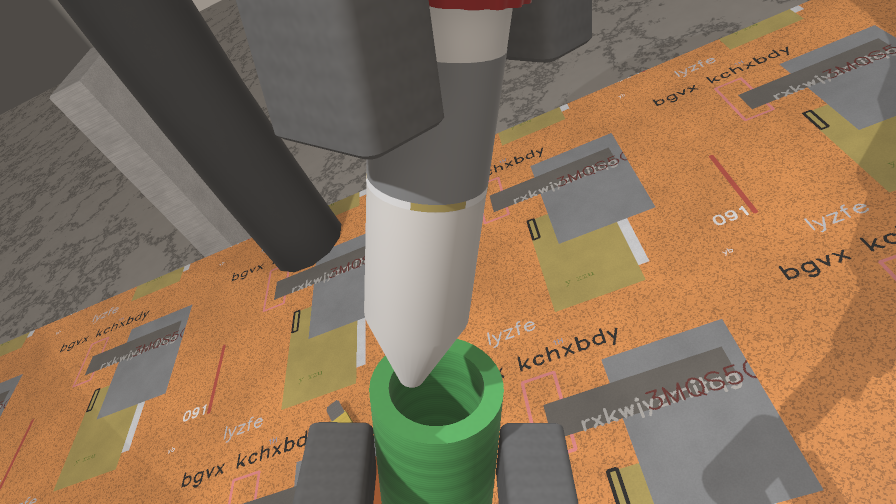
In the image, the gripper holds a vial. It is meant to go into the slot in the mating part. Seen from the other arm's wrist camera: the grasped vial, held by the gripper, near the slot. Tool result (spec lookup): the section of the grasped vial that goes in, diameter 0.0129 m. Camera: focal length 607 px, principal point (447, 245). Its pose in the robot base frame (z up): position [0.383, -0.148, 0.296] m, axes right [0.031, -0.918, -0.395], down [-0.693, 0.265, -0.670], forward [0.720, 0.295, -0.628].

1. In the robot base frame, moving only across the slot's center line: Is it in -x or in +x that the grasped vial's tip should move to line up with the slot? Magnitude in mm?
3.8 mm +x

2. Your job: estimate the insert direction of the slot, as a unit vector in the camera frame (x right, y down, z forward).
[-0.01, 0.79, 0.62]

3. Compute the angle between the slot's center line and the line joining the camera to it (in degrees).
39

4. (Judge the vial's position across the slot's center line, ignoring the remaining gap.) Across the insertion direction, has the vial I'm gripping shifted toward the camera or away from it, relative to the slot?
It has shifted toward the camera.

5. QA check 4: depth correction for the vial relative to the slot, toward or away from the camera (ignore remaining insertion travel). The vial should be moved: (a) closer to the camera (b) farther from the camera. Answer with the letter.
b

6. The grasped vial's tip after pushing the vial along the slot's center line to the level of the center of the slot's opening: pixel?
(412, 407)

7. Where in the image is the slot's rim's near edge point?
(438, 426)

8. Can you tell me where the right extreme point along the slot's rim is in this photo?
(484, 383)

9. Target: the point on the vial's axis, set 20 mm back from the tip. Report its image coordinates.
(421, 254)

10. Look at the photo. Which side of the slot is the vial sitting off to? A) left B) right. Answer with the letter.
A

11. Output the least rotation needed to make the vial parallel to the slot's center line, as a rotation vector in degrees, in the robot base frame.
[-4, -5, -2]

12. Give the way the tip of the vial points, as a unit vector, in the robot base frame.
[-0.19, 0.46, -0.87]

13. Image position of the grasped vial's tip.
(411, 378)

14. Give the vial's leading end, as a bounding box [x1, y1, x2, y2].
[399, 369, 423, 387]

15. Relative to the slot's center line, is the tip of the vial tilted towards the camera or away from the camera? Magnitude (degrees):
5° towards

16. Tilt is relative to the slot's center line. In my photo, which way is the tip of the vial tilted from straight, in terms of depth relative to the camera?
Toward the camera

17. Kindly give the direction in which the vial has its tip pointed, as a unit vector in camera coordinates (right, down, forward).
[-0.09, 0.83, 0.54]

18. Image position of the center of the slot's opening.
(436, 385)

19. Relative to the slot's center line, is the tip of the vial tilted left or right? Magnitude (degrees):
5° left

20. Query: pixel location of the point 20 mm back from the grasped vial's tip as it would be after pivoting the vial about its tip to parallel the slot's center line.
(406, 263)

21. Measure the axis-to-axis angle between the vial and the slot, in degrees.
7
